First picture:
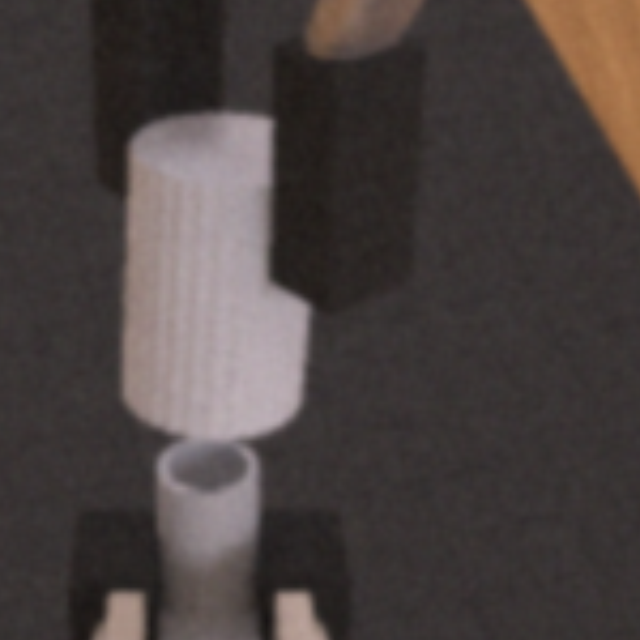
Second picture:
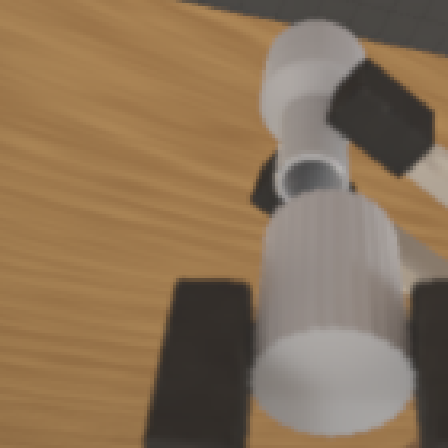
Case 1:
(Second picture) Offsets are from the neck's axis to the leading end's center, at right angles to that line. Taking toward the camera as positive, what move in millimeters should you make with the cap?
2 mm
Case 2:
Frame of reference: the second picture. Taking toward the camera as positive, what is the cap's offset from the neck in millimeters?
-2 mm
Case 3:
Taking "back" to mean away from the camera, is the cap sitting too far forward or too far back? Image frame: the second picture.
too far back
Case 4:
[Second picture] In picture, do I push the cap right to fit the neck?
No
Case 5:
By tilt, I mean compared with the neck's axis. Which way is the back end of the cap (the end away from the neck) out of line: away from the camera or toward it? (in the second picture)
Toward it
